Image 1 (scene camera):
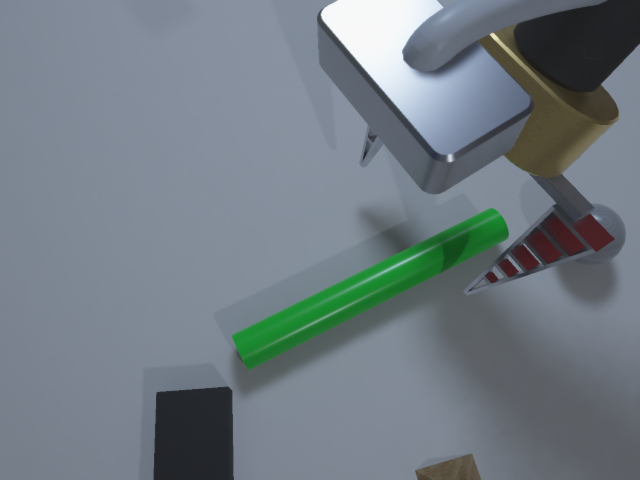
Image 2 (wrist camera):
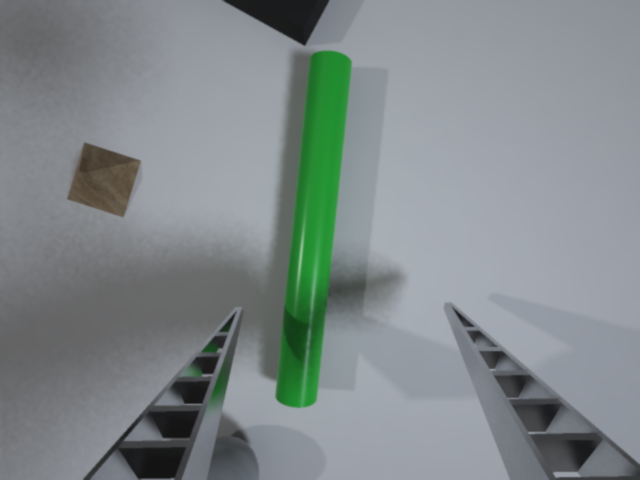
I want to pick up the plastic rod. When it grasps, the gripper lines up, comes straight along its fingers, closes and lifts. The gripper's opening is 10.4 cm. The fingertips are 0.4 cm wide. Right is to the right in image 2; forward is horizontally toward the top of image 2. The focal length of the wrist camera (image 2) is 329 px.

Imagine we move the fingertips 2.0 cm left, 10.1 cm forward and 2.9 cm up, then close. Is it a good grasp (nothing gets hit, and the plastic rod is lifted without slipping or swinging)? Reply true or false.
false

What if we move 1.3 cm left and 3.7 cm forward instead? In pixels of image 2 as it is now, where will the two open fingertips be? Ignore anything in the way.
(218, 239) and (420, 234)

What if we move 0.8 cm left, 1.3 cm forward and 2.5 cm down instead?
(239, 278) and (414, 274)

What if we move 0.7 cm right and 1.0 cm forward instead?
(256, 290) and (458, 285)
